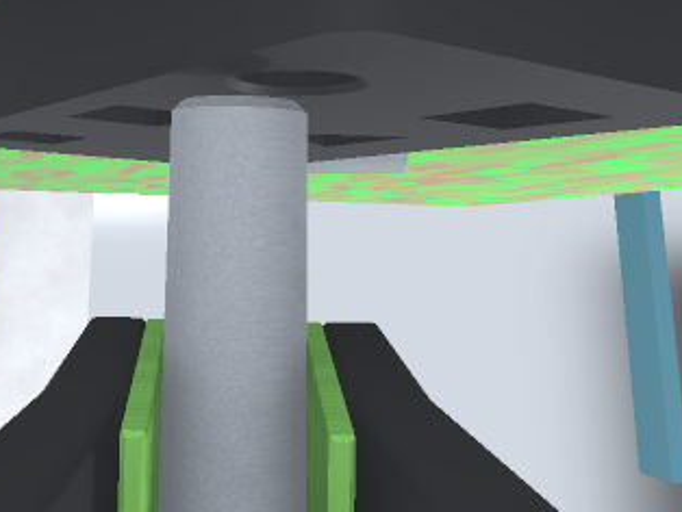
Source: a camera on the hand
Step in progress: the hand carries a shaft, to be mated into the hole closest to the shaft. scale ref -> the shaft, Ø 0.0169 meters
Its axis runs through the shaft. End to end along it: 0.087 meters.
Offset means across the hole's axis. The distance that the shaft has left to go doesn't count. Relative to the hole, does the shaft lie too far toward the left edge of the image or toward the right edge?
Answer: It lies too far toward the left edge.
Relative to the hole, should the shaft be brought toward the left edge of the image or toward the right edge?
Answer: It should be brought toward the right edge.
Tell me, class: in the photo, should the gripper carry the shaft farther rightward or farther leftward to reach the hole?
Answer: It should carry it farther rightward.
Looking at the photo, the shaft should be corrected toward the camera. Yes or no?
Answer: No
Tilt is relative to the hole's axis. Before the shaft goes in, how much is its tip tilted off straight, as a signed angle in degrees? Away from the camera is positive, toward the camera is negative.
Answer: -3°
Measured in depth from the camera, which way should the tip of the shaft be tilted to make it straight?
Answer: Away from the camera
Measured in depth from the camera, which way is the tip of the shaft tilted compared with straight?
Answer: Toward the camera
